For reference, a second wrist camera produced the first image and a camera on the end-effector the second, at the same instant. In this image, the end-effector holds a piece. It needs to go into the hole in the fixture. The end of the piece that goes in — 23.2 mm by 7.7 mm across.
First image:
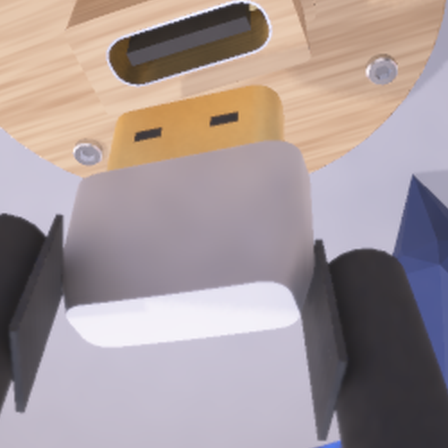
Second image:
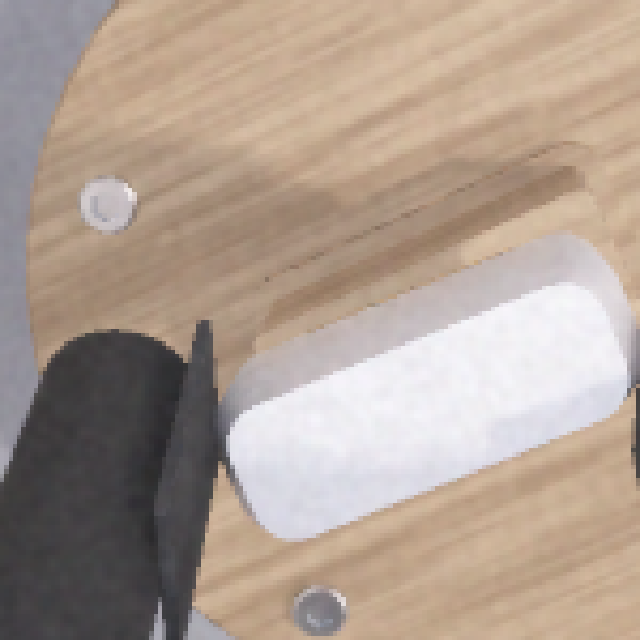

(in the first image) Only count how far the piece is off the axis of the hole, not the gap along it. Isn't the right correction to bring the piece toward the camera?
Yes
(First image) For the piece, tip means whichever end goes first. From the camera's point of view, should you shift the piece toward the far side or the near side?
The near side
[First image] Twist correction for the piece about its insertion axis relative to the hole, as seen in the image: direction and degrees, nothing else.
counterclockwise 3°
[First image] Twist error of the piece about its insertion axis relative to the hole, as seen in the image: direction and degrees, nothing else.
clockwise 3°
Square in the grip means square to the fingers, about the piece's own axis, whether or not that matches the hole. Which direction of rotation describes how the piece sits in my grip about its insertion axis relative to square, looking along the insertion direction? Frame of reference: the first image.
Counterclockwise
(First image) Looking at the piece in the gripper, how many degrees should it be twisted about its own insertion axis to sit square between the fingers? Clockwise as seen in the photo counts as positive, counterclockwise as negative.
23°
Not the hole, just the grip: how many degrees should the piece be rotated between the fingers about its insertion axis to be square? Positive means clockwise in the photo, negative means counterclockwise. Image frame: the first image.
23°
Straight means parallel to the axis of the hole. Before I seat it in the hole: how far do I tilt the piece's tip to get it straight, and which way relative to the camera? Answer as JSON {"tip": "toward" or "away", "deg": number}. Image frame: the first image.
{"tip": "away", "deg": 5}
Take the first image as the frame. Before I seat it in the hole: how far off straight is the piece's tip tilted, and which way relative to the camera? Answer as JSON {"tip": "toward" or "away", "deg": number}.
{"tip": "toward", "deg": 5}
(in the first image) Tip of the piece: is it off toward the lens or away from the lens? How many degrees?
Toward the lens, 5°
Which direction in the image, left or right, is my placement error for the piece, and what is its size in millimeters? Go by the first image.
Right, 2.2 mm
